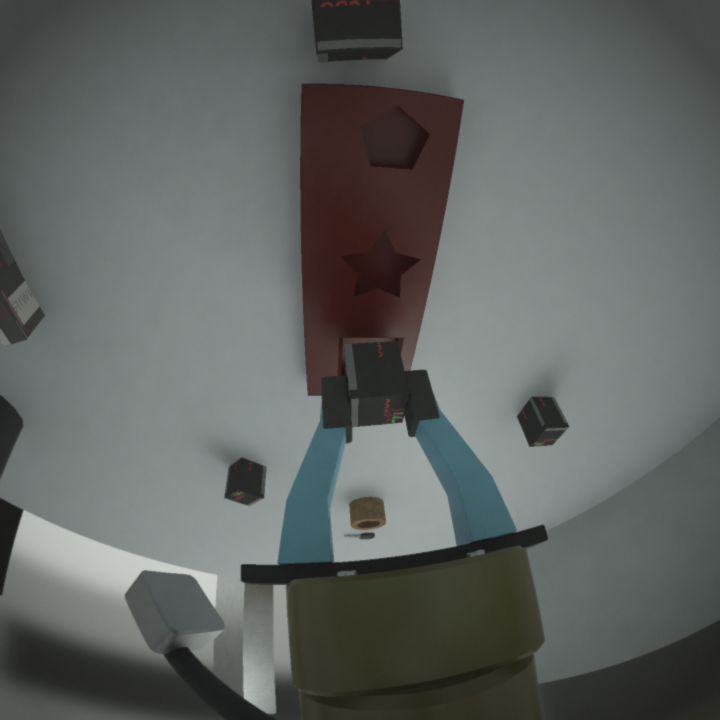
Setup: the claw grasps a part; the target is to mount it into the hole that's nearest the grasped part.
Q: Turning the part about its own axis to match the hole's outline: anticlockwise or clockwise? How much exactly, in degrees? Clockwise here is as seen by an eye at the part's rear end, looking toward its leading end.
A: clockwise, 4°
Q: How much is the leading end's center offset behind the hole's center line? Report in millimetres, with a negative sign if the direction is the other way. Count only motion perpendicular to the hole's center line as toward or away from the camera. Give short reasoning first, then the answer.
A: Leading end at (370, 358), hole at (369, 361)
Gap along the axis ≈ 8.3 mm
Pushed straight in, it lands at (368, 346)
Its miss has a component of 15.1 px toward the viewer
Scale that way ≈ 1.58 px/mm
Offset = 15.1 / 1.58 = 9.6 mm
Answer: -9.6
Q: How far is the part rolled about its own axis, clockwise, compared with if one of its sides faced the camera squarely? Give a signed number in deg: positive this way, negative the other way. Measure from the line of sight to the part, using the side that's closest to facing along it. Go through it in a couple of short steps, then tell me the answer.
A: Across its leading end, its midline runs from (346, 360) to (393, 357)
Square to the camera, that would run from (346, 362) to (393, 355)
So it's rolled about 8° clockwise
Answer: +8
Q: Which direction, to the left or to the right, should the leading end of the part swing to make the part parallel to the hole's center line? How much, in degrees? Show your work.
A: Leading end at (370, 358)
20 mm back along its center line: (376, 397)
If it were straight, that would be at (375, 394)
The difference has a component of 0.5 px to the right
At about 2.53 px/mm, that's 0.5 / 2.53 = 0.2 mm
Its rear end leans asin(0.2 / 20) = 1° that way, so its leading end points to the left
Answer: right, 1°
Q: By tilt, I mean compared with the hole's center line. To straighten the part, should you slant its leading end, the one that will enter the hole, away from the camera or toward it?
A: away
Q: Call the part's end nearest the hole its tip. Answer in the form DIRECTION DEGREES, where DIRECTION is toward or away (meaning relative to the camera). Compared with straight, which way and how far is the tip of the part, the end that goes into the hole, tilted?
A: toward 6
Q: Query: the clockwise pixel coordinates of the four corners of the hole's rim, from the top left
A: (343, 341), (399, 341), (391, 379), (341, 380)
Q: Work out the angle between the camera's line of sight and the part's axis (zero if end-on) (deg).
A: 50°
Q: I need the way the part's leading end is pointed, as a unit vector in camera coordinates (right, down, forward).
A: [-0.09, -0.77, 0.64]
